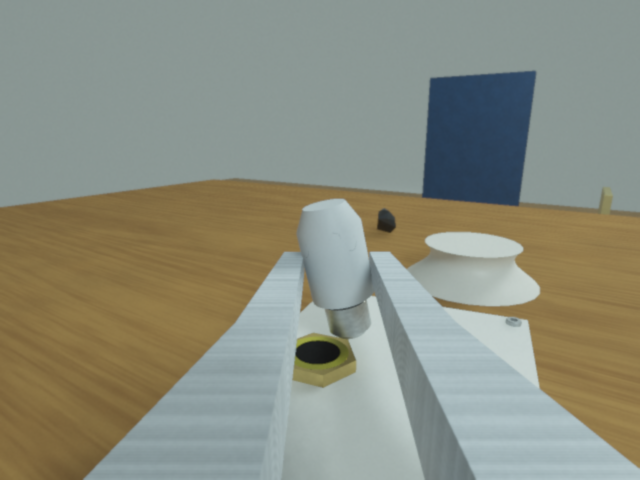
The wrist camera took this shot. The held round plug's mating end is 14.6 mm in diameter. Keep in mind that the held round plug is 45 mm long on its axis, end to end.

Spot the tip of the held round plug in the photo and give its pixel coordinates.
(351, 331)
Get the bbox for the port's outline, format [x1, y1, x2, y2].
[294, 340, 340, 364]
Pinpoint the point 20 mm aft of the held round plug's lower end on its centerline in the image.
(339, 277)
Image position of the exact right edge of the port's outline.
(340, 352)
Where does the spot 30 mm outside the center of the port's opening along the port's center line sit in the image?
(317, 266)
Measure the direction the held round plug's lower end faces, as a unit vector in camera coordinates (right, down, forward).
[0.21, 0.94, 0.27]
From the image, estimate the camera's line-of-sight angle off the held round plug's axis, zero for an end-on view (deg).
61
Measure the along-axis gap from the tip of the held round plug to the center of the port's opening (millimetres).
4.5
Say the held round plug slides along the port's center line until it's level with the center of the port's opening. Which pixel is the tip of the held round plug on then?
(351, 342)
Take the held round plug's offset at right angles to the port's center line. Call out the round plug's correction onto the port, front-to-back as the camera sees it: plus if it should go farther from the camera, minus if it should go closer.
-6.2 mm
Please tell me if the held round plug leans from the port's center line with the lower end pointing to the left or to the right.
right
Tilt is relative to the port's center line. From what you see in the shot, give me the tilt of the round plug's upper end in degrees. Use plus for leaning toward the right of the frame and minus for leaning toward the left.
-12°
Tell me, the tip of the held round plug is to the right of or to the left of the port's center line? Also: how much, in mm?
11.4 mm right
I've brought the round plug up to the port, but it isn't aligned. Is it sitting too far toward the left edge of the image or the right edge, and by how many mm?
The right edge, 11.4 mm
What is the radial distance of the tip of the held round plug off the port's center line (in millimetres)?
12.9
